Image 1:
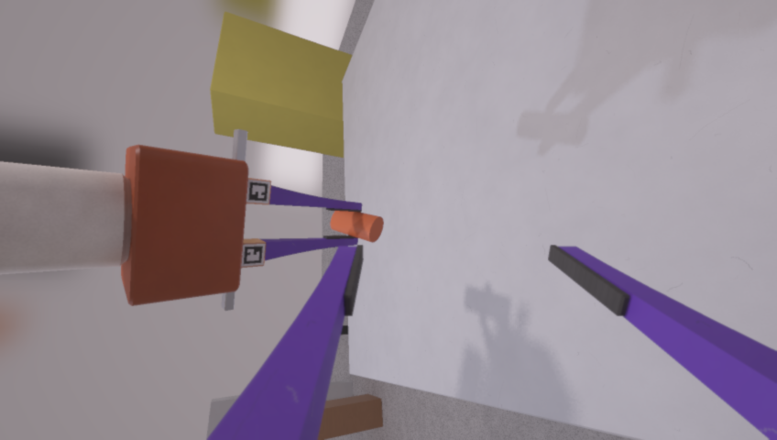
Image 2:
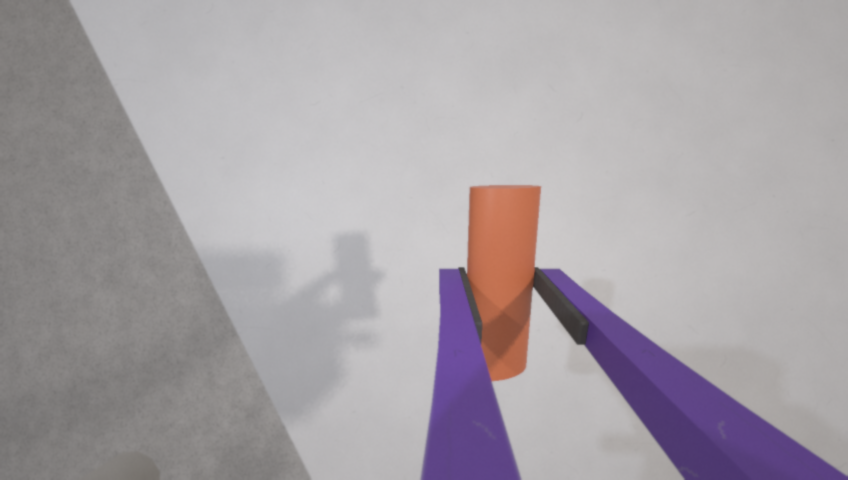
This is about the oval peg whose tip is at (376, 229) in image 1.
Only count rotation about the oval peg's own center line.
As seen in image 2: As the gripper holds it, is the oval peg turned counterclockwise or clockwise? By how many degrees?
Counterclockwise, 17.9°
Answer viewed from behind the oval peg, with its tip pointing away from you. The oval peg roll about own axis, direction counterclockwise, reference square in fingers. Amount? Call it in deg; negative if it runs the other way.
17.9
